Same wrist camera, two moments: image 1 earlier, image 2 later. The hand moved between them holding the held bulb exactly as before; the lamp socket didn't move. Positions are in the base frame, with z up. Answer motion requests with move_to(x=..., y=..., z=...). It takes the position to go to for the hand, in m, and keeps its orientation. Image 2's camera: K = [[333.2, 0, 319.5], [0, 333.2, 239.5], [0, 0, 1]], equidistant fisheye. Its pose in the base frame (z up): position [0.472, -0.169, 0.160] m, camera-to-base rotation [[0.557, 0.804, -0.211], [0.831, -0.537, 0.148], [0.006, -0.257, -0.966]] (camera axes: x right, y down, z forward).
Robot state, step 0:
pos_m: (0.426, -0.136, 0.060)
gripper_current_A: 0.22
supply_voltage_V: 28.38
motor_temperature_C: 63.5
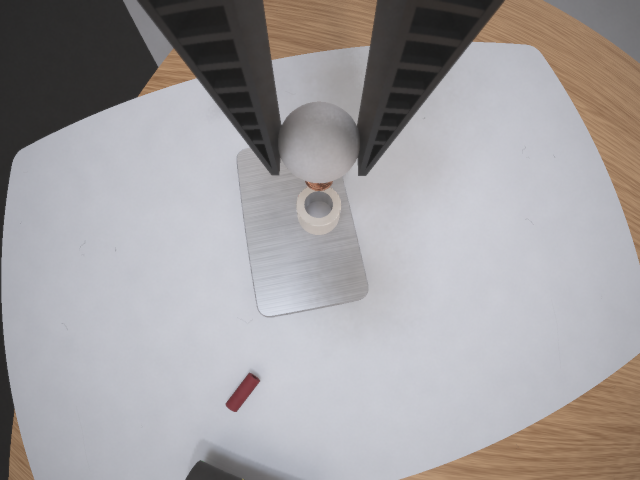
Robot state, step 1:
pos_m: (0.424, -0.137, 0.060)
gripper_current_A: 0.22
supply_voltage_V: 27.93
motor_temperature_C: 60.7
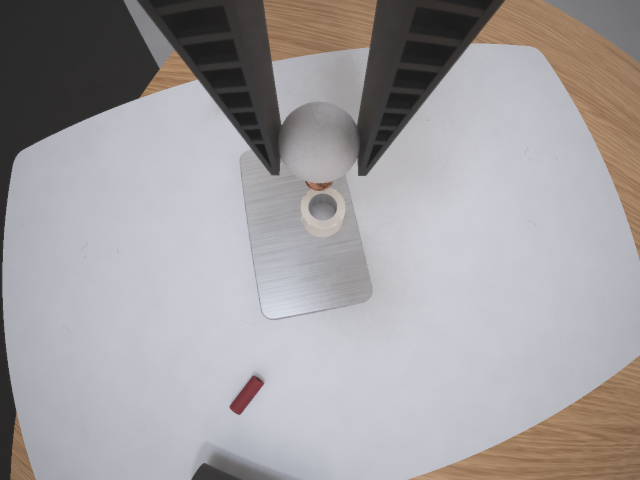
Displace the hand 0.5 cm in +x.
move_to(x=0.429, y=-0.137, z=0.060)

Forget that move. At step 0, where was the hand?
(0.426, -0.136, 0.060)

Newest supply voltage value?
27.93 V
